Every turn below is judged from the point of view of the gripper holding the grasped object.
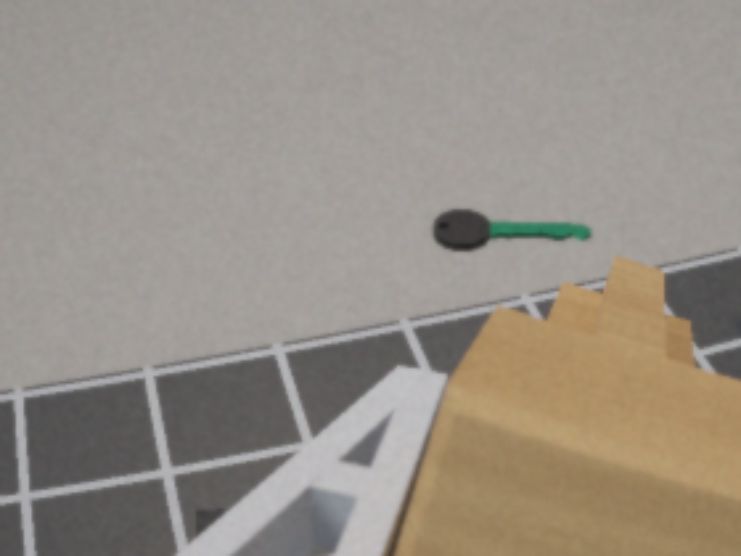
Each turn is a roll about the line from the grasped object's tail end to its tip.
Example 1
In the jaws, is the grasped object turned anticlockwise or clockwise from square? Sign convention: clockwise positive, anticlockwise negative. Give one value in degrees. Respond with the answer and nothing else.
8.4

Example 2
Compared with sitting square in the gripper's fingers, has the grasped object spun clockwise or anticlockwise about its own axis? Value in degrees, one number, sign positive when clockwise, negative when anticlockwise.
8.4
